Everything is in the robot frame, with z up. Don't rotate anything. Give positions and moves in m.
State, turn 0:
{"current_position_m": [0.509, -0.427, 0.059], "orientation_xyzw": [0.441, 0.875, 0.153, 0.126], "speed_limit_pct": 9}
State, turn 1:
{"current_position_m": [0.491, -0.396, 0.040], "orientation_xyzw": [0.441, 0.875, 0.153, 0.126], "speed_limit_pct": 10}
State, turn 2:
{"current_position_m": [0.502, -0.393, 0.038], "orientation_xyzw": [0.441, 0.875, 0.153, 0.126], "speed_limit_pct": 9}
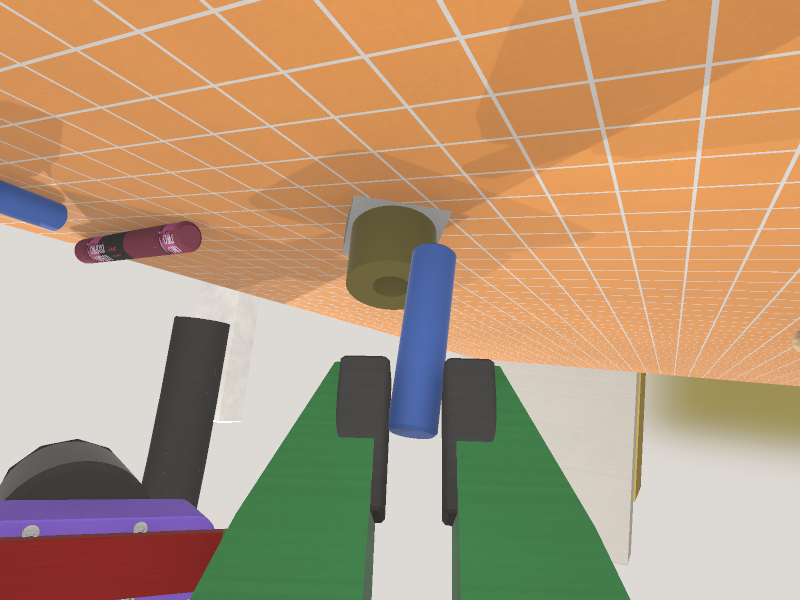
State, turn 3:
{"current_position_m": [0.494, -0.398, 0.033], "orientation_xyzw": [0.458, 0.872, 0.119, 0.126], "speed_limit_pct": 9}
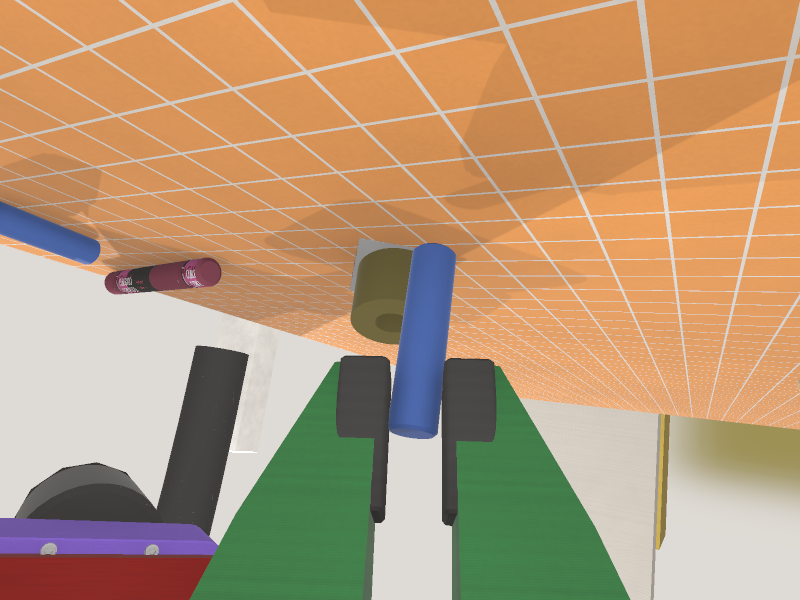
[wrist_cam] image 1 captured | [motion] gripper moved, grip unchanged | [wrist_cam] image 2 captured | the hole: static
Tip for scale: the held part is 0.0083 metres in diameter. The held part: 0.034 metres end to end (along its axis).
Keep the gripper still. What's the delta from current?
[0.000, 0.000, 0.000]
